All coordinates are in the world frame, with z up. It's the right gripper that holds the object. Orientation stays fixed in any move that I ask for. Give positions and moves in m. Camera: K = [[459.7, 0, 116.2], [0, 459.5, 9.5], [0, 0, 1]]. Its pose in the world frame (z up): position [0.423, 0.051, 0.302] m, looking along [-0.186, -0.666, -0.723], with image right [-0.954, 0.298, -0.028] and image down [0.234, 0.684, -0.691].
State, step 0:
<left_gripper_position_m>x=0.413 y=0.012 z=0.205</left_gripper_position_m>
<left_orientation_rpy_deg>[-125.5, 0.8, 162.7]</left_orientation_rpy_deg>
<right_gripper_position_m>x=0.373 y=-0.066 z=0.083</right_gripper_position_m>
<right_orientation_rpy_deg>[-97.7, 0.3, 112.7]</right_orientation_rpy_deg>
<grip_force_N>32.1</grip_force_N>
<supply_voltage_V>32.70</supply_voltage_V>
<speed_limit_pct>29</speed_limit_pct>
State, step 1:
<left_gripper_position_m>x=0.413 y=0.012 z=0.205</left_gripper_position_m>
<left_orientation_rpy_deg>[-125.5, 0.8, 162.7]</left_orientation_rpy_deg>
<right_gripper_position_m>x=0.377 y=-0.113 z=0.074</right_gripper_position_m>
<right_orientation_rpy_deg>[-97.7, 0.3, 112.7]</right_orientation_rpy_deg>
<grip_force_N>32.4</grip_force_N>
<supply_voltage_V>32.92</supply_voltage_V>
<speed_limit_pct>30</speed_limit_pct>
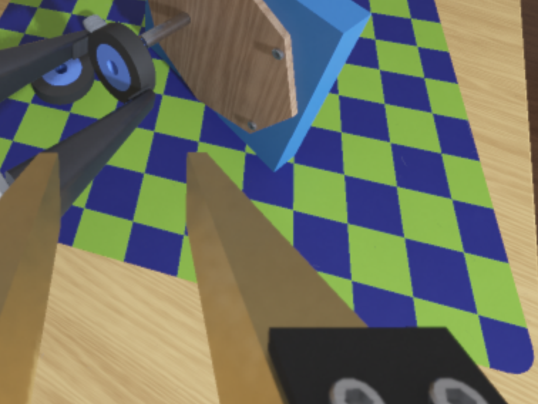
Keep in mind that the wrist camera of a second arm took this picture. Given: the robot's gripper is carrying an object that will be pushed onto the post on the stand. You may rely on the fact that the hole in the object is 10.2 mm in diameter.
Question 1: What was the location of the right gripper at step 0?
x=0.373 y=-0.066 z=0.083
